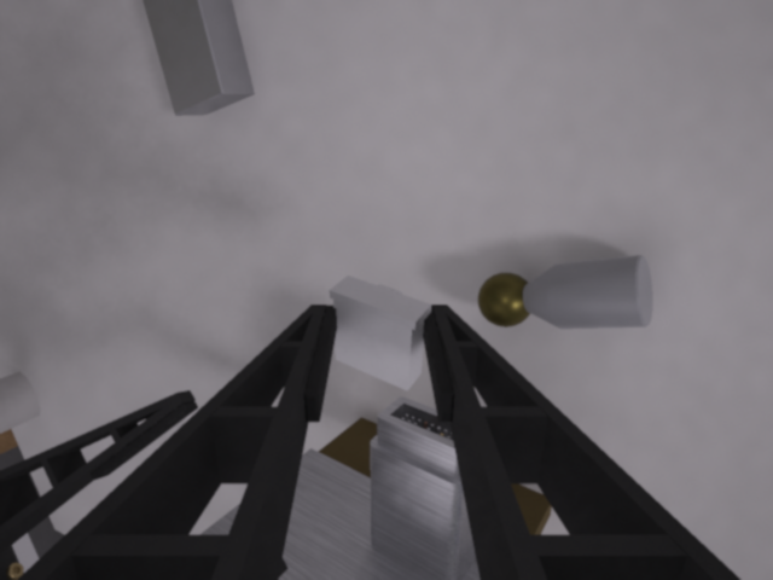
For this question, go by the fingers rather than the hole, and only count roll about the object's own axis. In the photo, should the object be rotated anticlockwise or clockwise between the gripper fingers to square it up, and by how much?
It should be rotated 31° anticlockwise between the fingers.
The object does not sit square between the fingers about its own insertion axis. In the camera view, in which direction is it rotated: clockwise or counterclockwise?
Clockwise
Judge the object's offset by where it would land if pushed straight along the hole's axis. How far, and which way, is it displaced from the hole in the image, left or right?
12.5 mm left
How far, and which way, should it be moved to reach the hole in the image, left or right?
12.5 mm right
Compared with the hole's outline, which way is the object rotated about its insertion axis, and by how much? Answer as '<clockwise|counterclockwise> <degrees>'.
counterclockwise 4
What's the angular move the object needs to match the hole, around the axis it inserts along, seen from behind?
4 degrees clockwise
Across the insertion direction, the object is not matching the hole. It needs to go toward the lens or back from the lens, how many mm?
Back from the lens, 11.6 mm.
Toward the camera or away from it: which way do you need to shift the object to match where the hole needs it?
Away
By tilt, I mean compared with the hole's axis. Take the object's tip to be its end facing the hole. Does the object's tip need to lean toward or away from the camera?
It needs to lean toward the camera.
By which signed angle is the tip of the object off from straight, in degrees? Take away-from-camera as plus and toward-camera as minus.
+13°
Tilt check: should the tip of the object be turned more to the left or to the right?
right
